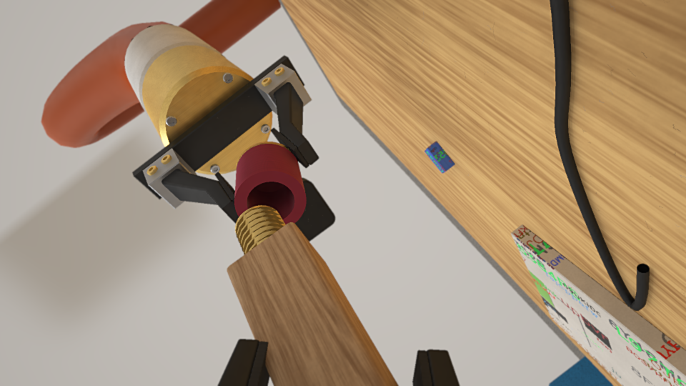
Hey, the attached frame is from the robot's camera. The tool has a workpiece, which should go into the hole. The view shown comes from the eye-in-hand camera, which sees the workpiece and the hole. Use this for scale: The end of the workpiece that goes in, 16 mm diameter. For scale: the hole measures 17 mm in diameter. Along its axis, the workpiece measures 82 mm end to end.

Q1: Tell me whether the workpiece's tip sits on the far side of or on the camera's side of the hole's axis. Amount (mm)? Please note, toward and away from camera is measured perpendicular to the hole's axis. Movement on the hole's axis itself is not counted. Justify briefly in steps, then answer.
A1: Tip at x=258, y=224, hole at x=270, y=202
Gap along the axis ≈ 13.5 mm
Pushed straight in, it lands at x=257, y=203
Its miss has a component of 0.5 px away from the camera
Scale that way ≈ 2.4 px/mm
Offset = 0.5 / 2.4 = 0.2 mm
Answer: 0.2 mm to the far side
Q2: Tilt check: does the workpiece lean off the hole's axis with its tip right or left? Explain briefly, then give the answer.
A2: Tip at x=258, y=224
50 mm back along its center line: x=314, y=335
If it were straight, that would be at x=261, y=343
The difference has a component of 52.9 px right
At about 4.27 px/mm, that's 52.9 / 4.27 = 12.4 mm
Its rear end leans asin(12.4 / 50) = 14° that way, so its tip points left
Answer: left
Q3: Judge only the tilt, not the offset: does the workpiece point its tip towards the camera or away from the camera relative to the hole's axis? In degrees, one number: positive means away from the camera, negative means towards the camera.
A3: -1
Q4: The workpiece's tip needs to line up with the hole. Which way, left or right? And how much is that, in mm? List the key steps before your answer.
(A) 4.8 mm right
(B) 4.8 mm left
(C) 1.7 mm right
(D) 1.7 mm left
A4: Tip at x=258, y=224, hole at x=270, y=202
Gap along the axis ≈ 13.5 mm
Pushed straight in, it lands at x=257, y=203
Its miss has a component of 13.7 px left
Scale that way ≈ 2.84 px/mm
Offset = 13.7 / 2.84 = 4.8 mm
Answer: A
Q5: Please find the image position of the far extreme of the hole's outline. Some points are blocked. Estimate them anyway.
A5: x=271, y=222
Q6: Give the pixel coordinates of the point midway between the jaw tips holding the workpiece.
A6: x=342, y=361
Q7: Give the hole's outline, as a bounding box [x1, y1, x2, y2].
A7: [246, 181, 294, 222]
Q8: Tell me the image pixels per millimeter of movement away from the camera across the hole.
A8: 2.4
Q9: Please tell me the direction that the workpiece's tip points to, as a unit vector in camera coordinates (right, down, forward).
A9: [-0.42, -0.48, 0.77]
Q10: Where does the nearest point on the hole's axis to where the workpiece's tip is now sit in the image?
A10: x=272, y=223
